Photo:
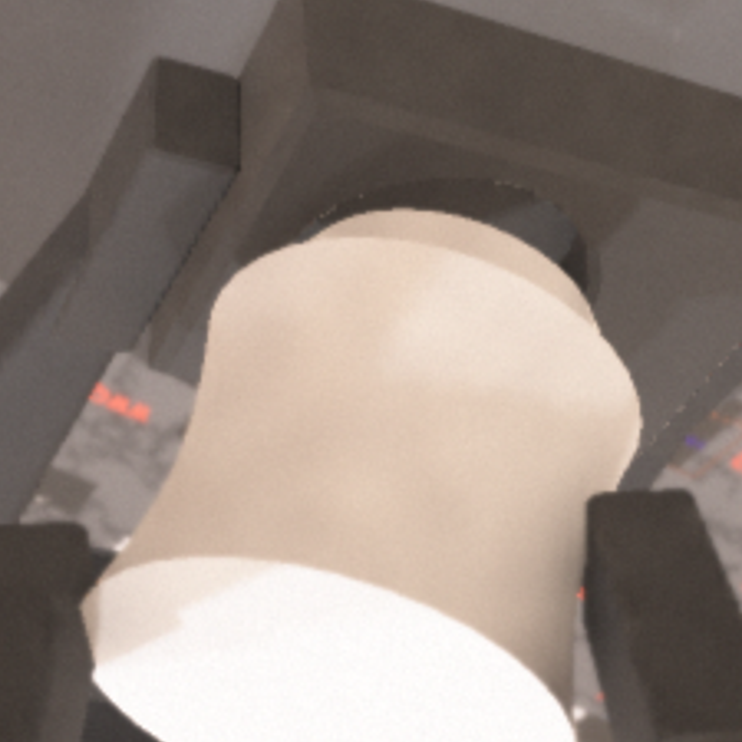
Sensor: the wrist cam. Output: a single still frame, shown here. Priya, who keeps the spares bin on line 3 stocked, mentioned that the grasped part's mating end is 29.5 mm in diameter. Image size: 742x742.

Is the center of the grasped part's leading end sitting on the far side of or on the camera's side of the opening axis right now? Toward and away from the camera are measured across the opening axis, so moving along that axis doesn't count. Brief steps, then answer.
Leading end at [443, 319], opening at [434, 296]
Gap along the axis ≈ 8.2 mm
Pushed straight in, it lands at [434, 250]
Its miss has a component of 45.3 px towards the camera
Scale that way ≈ 6.91 px/mm
Offset = 45.3 / 6.91 = 6.6 mm
So: Camera's side

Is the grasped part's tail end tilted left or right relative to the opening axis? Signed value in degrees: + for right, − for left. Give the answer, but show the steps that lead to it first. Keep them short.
Leading end at [443, 319]
30 mm back along its center line: [349, 615]
If it were straight, that would be at [487, 621]
The difference has a component of 135.7 px left
At about 13.06 px/mm, that's 135.7 / 13.06 = 10.4 mm
Its tail end leans asin(10.4 / 30) = 20° that way, so its leading end points right
So: -20

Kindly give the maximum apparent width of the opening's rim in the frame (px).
319

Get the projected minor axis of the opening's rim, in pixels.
203

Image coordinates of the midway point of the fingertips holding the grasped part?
[342, 574]

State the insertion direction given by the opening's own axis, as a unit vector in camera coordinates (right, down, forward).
[-0.14, -0.71, 0.69]

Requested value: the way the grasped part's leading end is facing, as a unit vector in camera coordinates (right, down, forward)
[0.21, -0.70, 0.69]

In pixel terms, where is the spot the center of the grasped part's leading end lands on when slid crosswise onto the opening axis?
[444, 364]
